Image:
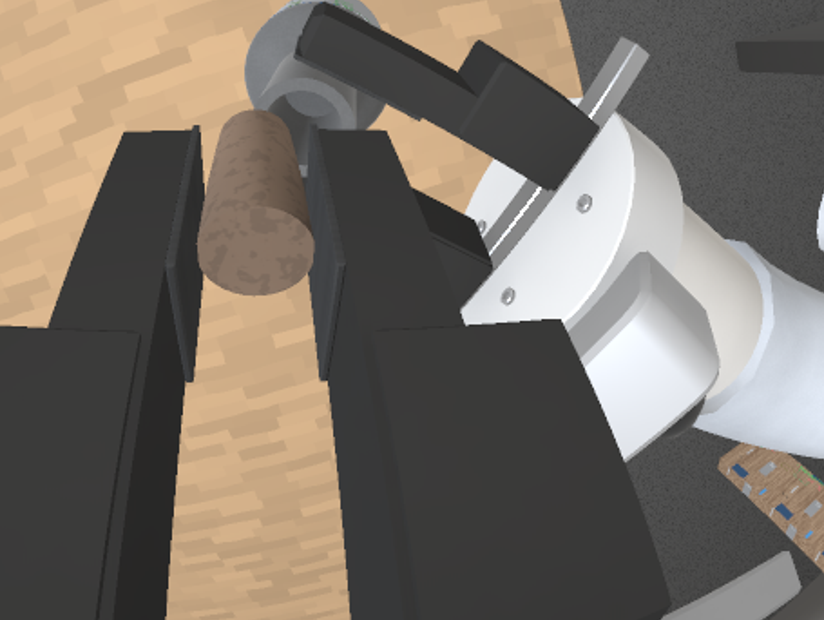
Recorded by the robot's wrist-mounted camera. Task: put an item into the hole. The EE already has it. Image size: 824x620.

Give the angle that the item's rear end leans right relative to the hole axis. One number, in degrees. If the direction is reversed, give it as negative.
+12

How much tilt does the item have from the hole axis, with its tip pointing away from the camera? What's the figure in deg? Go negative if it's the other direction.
-4

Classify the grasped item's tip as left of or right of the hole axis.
Left

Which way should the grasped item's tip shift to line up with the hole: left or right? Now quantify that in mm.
8.5 mm right

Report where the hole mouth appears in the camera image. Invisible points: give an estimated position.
[302, 129]

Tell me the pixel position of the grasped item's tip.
[255, 141]

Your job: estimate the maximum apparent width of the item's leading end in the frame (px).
72

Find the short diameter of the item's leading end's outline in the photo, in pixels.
62

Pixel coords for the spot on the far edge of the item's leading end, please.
[244, 170]

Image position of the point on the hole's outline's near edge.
[317, 93]

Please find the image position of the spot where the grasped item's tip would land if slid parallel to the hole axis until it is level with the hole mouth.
[263, 125]

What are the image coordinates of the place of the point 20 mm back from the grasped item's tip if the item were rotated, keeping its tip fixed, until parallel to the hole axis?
[234, 184]

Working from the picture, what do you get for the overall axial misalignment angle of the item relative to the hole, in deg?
13
